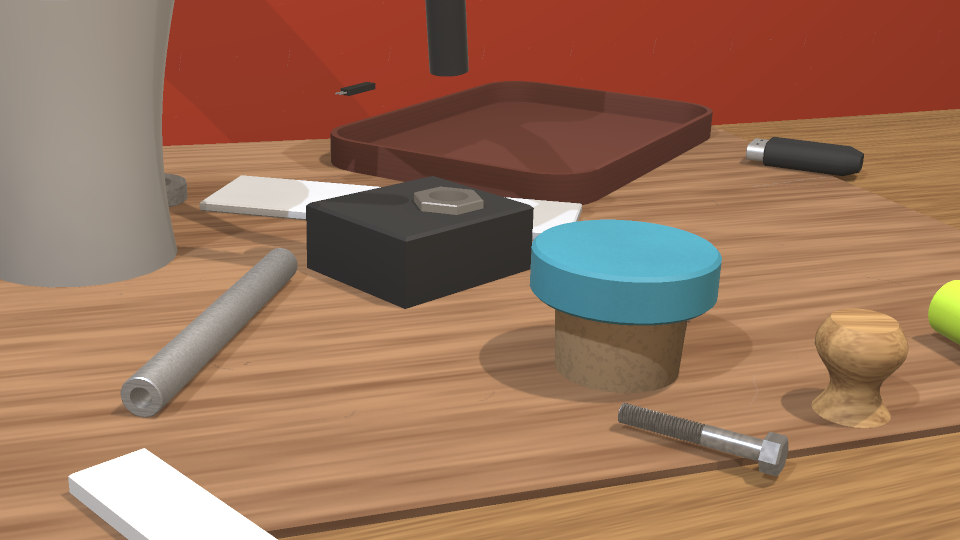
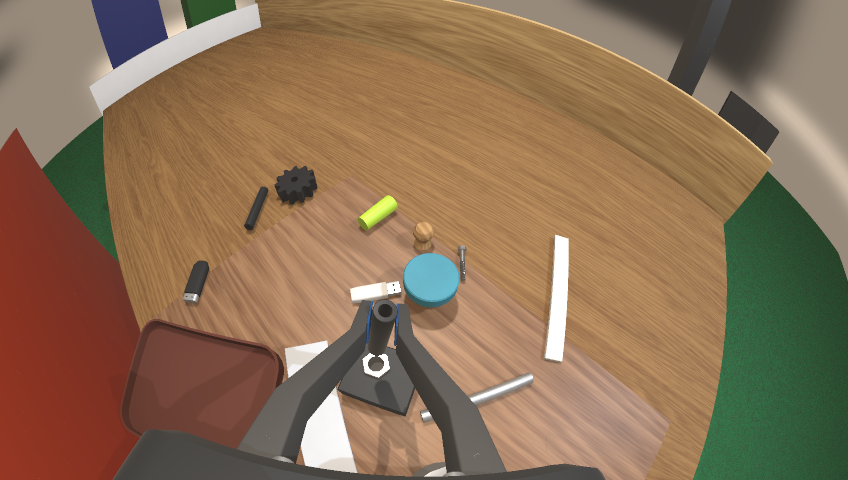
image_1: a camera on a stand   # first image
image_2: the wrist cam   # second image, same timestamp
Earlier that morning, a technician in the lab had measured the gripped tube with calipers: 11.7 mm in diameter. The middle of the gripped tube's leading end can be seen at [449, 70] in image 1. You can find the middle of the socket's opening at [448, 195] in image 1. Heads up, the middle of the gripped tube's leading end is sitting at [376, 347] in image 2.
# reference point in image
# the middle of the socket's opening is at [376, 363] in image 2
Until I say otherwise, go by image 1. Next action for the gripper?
Tilt the gripped tube's top 4° to the right and 7° away from the viewer, pivoting on its bottom. Move the gripped tube 0.7 mm to the right and 4.0 mm away from the viewer. Then guide it straight in.
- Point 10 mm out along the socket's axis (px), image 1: [449, 164]
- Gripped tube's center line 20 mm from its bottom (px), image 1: [445, 3]
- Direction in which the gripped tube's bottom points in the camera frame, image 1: [0.04, 0.89, 0.45]
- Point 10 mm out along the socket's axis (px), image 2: [374, 360]
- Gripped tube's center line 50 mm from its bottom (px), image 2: [383, 318]
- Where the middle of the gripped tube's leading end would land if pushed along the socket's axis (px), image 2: [381, 362]
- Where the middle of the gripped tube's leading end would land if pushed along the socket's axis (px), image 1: [446, 199]
